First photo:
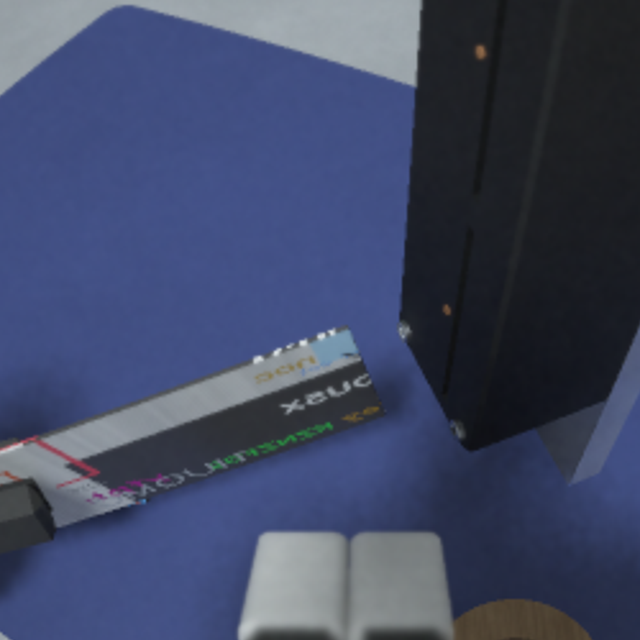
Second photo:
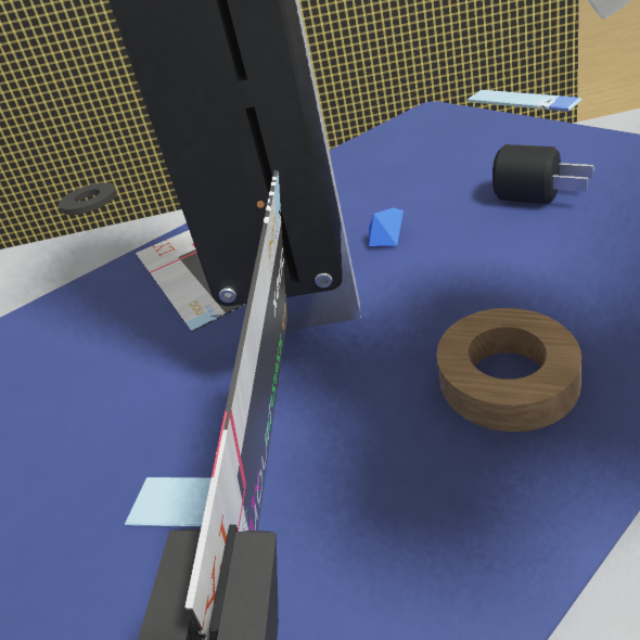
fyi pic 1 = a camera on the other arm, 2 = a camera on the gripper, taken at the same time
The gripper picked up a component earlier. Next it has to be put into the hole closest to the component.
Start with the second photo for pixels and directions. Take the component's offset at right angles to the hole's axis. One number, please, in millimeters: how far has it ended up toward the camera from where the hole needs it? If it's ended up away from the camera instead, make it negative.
-4.2 mm
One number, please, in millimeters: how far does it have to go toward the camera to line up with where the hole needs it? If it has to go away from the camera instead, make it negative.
+4.2 mm
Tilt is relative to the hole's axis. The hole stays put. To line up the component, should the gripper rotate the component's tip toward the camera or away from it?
Rotate the tip 14.2° away from the camera.
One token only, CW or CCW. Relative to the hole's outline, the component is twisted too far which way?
CW
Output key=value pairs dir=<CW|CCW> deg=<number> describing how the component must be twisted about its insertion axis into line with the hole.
dir=CCW deg=11.7
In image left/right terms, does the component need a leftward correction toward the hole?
Yes
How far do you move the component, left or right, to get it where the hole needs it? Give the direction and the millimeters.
3.8 mm left
